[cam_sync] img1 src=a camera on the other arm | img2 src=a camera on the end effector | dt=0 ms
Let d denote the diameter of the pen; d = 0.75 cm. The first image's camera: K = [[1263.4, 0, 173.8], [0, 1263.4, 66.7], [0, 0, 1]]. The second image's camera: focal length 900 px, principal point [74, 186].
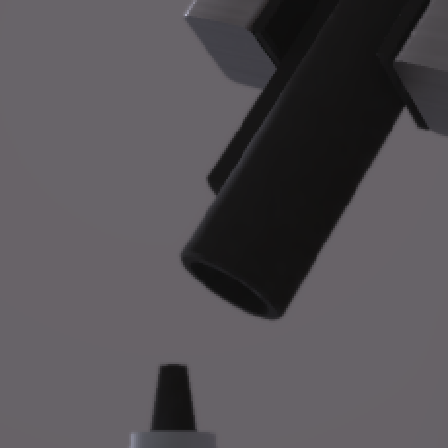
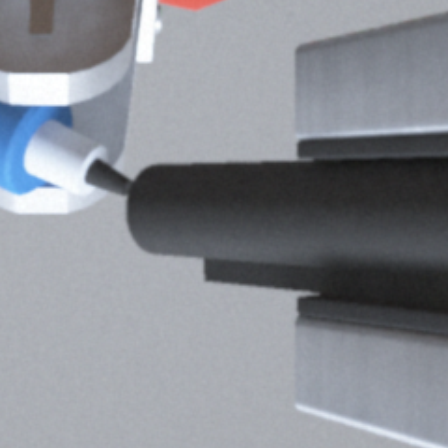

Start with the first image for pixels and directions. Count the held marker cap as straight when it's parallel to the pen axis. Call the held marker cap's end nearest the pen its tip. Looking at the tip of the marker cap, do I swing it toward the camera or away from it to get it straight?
Away

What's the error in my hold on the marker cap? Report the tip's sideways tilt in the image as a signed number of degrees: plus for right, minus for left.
-32°

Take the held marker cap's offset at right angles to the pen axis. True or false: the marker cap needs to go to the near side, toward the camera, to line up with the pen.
True

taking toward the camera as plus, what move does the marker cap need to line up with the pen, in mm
+5.4 mm

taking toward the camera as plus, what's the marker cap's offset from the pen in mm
-5.4 mm

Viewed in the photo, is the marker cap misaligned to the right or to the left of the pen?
Right
